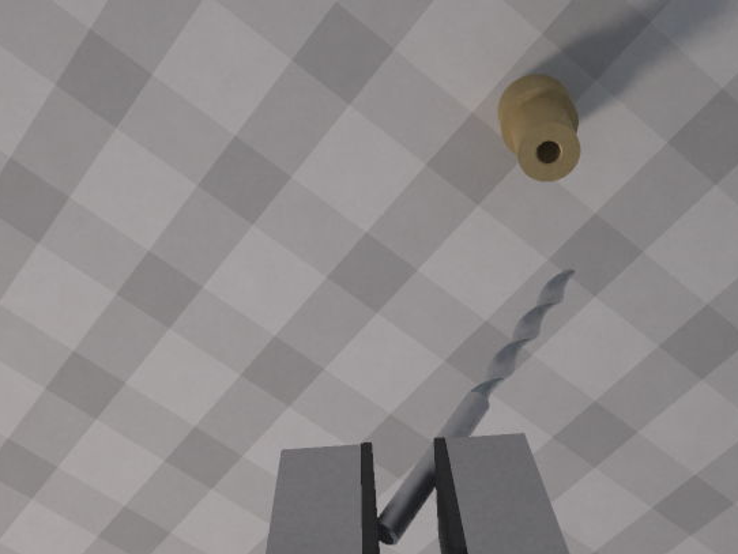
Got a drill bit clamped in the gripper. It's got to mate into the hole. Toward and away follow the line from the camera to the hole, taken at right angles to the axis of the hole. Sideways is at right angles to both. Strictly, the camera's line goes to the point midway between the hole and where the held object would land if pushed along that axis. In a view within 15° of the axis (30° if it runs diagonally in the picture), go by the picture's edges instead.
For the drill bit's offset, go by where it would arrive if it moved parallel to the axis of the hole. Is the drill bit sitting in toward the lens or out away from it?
out

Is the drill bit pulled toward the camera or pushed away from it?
pushed

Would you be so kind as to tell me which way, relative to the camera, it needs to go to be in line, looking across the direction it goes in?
Toward the camera

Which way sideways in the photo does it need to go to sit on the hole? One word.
right

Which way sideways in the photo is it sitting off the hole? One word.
left

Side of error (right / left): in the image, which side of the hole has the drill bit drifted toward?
Left

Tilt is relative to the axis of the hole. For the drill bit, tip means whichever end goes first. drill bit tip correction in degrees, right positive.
-31

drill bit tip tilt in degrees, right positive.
31

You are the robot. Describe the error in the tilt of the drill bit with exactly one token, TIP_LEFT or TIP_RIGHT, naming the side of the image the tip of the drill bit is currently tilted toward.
TIP_RIGHT
